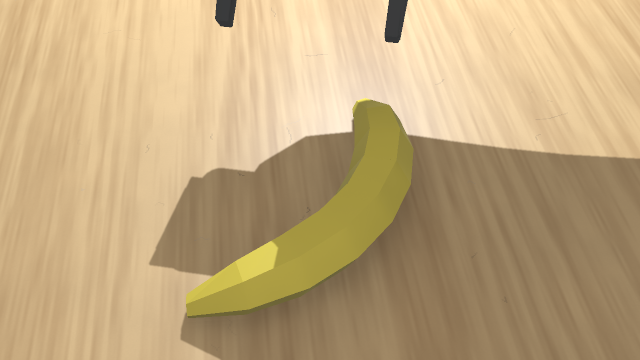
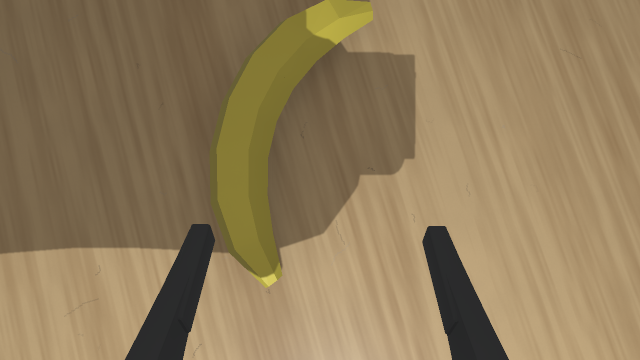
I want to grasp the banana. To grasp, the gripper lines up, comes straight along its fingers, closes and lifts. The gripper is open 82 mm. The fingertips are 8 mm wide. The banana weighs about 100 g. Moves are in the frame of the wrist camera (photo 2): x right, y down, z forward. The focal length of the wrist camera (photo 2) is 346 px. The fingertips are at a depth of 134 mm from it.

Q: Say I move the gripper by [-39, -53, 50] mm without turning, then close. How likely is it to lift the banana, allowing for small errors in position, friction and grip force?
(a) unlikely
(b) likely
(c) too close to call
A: c
